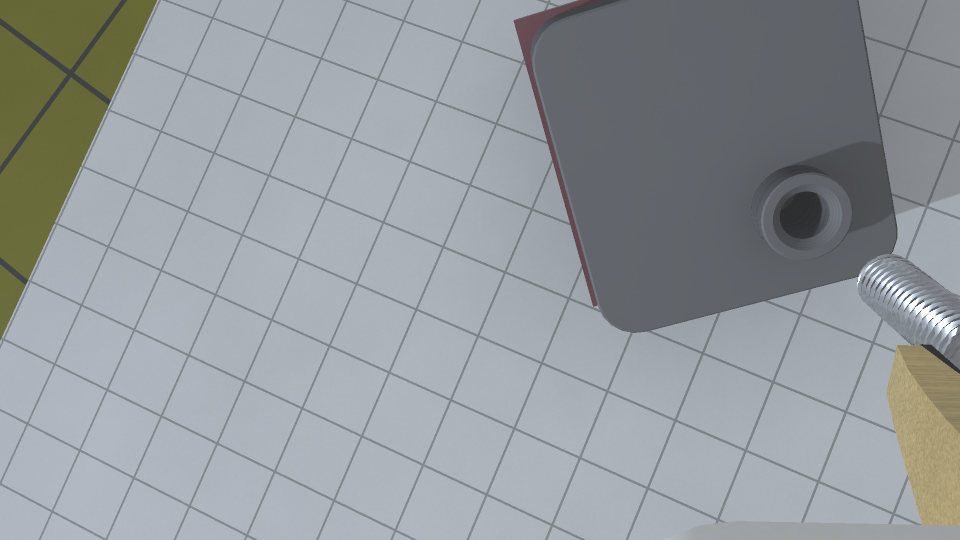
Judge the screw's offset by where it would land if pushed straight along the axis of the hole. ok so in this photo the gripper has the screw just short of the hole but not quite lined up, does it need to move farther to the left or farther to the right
farther to the left
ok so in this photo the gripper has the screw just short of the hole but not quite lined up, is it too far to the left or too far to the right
too far to the right
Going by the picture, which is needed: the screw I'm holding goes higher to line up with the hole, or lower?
higher
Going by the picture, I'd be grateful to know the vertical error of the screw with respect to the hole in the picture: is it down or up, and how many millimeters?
Down, 1 mm
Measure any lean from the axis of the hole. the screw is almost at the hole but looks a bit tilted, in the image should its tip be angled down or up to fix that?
its tip should be angled down.
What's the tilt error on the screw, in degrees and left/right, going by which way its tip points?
3° left
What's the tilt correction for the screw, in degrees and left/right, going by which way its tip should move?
3° right
